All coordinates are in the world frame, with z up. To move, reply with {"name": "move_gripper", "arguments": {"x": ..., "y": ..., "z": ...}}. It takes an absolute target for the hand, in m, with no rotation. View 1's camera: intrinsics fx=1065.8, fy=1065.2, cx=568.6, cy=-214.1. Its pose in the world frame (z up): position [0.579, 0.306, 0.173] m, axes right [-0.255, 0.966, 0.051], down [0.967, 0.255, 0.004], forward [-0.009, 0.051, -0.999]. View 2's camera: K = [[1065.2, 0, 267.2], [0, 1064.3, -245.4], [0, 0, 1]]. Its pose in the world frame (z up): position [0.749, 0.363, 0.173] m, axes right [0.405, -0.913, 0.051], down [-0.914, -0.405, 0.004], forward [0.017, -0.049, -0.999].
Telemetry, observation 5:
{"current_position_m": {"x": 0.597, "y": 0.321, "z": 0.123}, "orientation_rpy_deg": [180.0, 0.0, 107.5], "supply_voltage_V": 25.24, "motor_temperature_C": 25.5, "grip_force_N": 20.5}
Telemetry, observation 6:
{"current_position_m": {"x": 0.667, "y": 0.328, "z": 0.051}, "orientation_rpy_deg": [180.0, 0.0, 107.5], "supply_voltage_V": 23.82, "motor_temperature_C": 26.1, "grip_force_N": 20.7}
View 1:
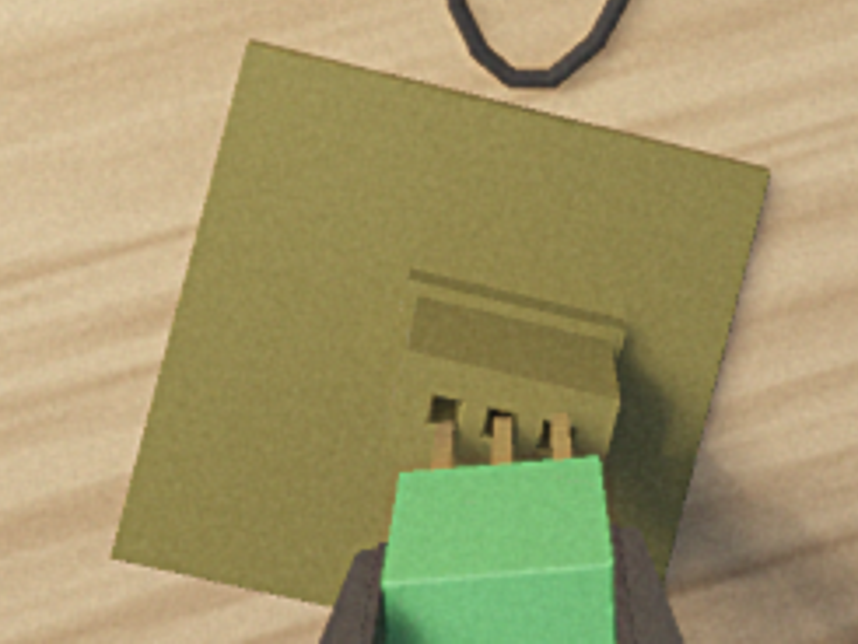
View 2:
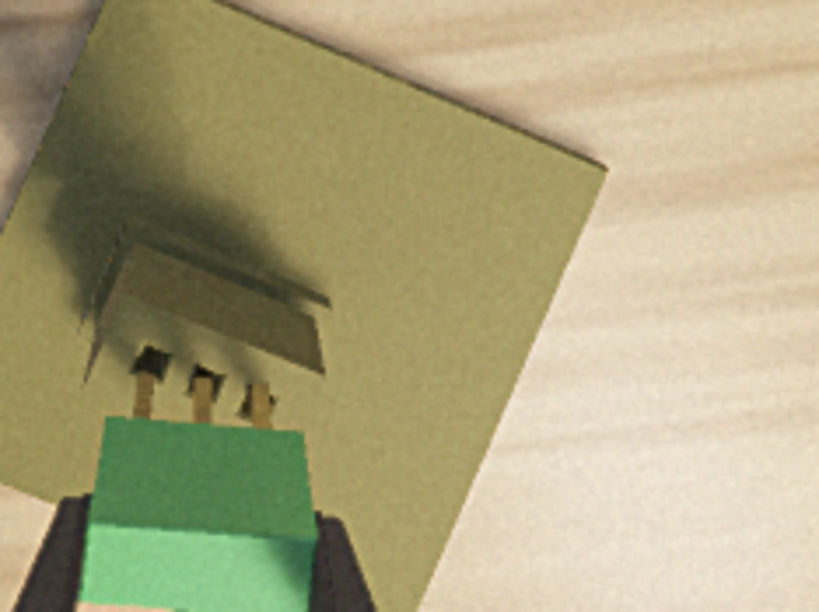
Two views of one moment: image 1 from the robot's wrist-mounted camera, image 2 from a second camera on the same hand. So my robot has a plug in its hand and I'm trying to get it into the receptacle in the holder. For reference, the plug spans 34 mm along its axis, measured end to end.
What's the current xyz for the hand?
{"x": 0.667, "y": 0.328, "z": 0.051}

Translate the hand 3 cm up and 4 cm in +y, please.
{"name": "move_gripper", "arguments": {"x": 0.667, "y": 0.368, "z": 0.081}}

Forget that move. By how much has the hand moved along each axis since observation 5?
{"x": 0.070, "y": 0.007, "z": -0.072}
